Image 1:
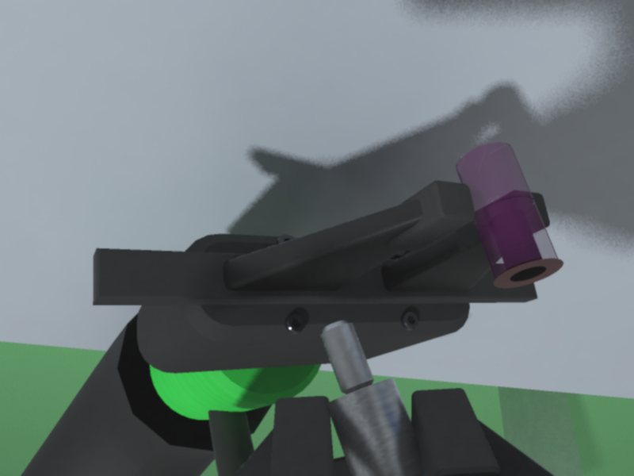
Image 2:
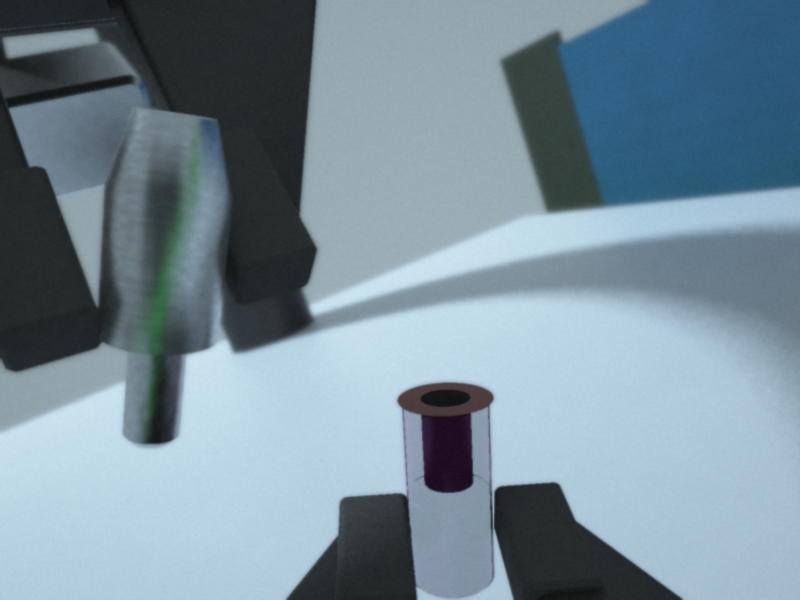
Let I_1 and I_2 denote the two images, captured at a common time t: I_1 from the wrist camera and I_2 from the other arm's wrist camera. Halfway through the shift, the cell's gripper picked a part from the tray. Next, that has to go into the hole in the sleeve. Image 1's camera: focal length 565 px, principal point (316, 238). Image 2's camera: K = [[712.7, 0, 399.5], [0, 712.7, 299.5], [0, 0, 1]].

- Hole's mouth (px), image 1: (527, 273)
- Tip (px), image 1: (334, 324)
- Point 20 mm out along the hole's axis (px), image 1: (573, 391)
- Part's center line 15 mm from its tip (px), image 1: (369, 416)
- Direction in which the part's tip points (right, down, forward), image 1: [-0.35, -0.89, 0.31]
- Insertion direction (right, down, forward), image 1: [-0.18, -0.88, 0.44]
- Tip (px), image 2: (150, 439)
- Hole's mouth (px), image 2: (445, 398)
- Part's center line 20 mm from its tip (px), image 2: (165, 244)
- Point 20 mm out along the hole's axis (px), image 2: (438, 235)
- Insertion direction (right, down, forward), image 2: [0.05, 0.98, 0.21]
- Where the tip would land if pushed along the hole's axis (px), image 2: (154, 467)
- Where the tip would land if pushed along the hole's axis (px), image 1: (330, 307)
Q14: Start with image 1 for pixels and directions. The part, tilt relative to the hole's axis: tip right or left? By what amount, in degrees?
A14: 7 degrees left
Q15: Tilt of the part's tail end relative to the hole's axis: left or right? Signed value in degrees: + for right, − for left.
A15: 7
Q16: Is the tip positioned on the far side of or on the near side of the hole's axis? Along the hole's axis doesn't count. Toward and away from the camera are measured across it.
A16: Near side
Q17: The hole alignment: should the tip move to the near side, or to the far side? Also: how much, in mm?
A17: 10 mm to the far side
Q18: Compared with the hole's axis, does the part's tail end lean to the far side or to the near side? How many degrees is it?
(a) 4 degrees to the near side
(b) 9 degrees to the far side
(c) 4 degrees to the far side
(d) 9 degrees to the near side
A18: b
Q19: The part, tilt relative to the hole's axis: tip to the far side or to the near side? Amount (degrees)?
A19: 9 degrees to the near side
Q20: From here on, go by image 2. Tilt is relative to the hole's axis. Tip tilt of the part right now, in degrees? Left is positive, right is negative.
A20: +11°
